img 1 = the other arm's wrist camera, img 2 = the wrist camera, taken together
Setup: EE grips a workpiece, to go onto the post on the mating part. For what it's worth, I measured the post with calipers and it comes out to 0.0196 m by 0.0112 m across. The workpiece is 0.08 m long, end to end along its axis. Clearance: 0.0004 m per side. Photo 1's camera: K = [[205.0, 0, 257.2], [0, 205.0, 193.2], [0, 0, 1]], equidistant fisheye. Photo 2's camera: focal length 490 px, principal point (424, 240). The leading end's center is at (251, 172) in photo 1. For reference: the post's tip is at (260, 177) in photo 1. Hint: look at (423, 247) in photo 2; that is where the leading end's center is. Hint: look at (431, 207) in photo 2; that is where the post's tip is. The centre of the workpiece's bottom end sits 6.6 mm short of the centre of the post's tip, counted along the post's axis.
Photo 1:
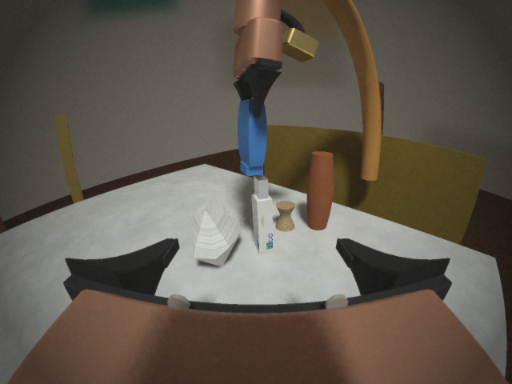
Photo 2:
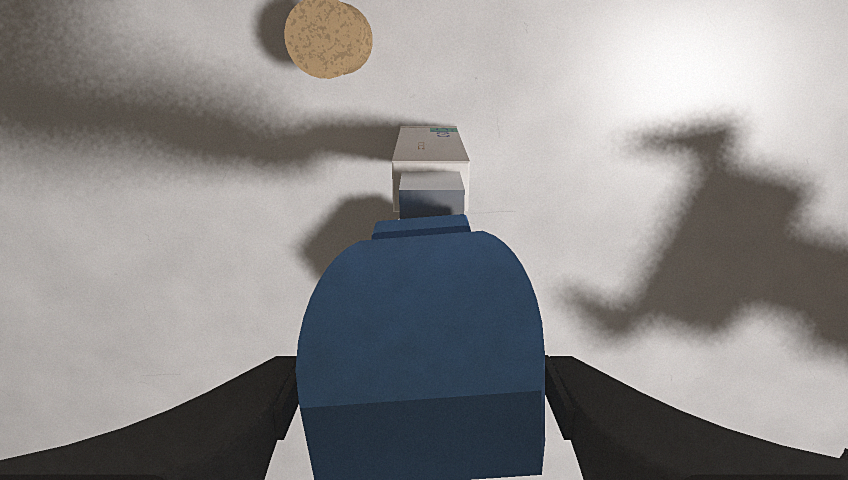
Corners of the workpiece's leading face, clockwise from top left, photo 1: (240, 170), (255, 168), (263, 174), (247, 176)
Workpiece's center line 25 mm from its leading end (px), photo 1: (251, 150)
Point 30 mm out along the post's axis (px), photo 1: (259, 151)
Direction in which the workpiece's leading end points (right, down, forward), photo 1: [0.00, 0.93, 0.37]
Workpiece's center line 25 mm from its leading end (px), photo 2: (423, 281)
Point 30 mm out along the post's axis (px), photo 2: (433, 246)
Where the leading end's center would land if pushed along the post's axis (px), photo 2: (423, 238)
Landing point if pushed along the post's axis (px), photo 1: (251, 177)

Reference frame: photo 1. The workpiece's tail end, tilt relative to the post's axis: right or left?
Right

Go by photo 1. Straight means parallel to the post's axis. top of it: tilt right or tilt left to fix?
left

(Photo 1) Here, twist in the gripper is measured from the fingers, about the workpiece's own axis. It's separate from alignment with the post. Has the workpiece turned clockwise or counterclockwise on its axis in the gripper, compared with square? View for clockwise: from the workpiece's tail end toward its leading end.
Counterclockwise

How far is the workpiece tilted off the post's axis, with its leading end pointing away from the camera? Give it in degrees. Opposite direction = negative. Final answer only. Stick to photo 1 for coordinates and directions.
-1

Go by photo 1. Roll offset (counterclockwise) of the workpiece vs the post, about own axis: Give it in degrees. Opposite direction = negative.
5

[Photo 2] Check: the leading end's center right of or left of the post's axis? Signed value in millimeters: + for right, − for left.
-2.8

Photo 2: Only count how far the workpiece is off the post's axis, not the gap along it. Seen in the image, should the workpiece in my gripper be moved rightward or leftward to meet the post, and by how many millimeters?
Rightward, 2.8 mm
